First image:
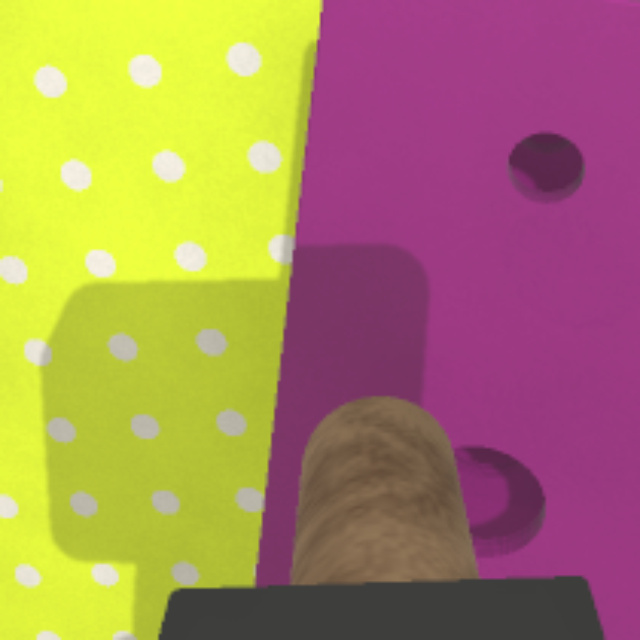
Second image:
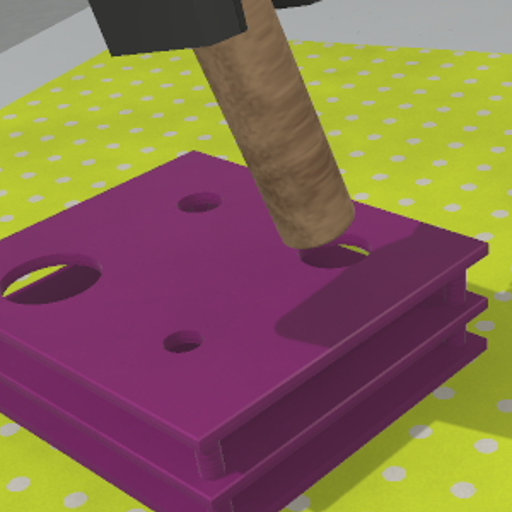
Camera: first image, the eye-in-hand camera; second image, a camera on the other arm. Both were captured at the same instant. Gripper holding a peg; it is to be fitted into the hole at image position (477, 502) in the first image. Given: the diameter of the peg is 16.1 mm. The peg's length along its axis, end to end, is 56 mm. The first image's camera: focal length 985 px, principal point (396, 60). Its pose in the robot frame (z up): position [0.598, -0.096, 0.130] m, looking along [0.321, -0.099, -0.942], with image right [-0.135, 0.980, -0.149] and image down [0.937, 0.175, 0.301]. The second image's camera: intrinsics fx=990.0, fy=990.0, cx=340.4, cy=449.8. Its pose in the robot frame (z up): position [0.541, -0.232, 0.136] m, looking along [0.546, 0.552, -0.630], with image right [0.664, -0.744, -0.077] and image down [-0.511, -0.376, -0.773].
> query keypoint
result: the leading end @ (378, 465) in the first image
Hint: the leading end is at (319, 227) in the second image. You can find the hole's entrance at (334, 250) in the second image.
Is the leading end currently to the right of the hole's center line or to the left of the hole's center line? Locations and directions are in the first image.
left
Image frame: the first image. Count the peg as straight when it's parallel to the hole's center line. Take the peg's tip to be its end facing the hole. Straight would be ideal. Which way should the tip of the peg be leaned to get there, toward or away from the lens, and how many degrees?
Toward the lens, 13°
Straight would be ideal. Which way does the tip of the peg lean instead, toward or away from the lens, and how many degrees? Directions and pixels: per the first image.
Away from the lens, 13°
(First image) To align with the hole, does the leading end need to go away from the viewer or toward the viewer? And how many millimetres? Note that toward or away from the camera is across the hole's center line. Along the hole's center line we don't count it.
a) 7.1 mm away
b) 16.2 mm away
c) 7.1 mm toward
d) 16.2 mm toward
b
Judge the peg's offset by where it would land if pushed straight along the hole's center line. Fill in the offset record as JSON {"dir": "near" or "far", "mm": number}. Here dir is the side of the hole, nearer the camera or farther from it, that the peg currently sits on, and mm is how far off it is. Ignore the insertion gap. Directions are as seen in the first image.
{"dir": "near", "mm": 16.2}
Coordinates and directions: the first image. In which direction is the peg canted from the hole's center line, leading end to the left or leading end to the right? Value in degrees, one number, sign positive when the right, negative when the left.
-9
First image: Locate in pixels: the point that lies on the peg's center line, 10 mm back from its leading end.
(381, 518)
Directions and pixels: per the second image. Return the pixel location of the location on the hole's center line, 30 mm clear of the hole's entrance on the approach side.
(322, 121)
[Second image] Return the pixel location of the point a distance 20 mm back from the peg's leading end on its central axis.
(281, 140)
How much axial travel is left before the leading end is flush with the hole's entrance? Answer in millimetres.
15.8 mm
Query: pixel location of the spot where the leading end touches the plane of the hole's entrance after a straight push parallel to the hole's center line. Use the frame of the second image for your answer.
(326, 295)
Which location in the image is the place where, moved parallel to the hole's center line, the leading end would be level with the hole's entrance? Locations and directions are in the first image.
(400, 375)
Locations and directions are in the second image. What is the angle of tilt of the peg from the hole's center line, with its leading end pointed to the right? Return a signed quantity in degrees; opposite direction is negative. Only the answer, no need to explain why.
16
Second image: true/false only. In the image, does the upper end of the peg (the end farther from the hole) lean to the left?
true
